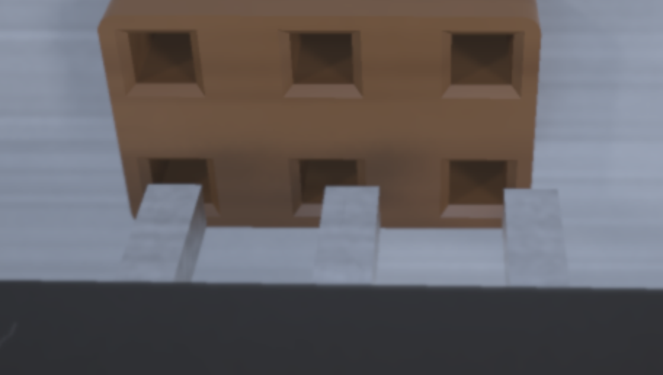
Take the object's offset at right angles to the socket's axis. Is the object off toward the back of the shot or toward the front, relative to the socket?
Toward the back

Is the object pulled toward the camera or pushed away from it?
pushed

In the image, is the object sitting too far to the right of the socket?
Yes

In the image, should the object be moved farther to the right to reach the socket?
No
